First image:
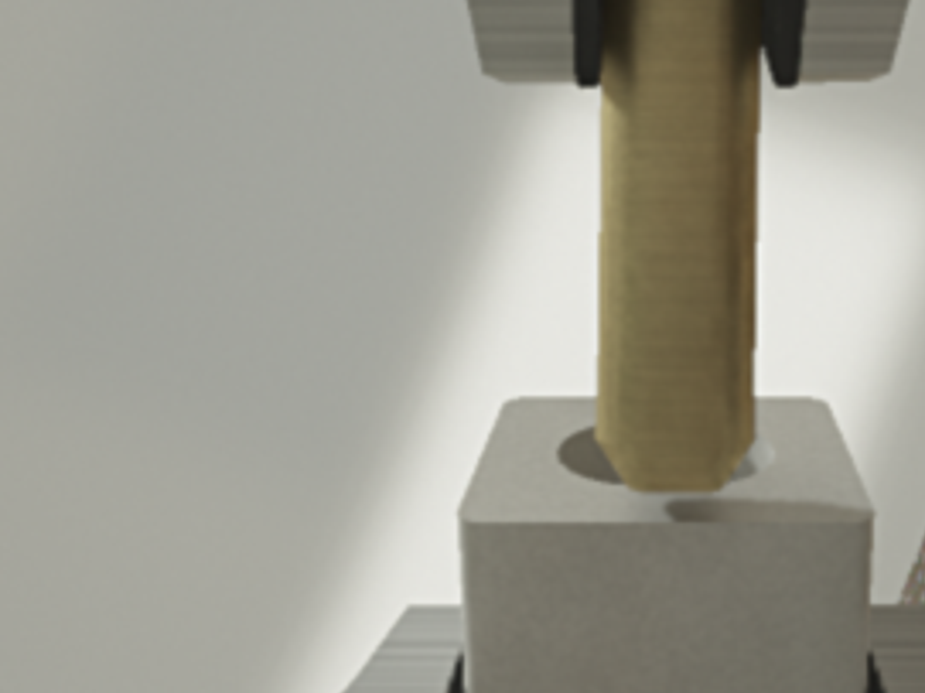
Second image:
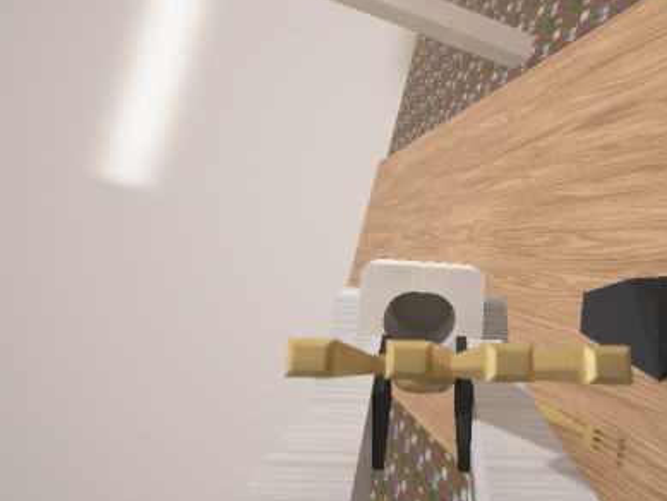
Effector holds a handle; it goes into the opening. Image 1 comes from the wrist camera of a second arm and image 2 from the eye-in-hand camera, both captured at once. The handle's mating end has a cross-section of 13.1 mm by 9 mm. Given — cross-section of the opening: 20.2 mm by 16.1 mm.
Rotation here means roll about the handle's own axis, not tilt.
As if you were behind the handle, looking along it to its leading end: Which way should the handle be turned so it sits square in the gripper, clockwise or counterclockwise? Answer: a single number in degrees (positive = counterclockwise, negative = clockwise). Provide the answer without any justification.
-0.2
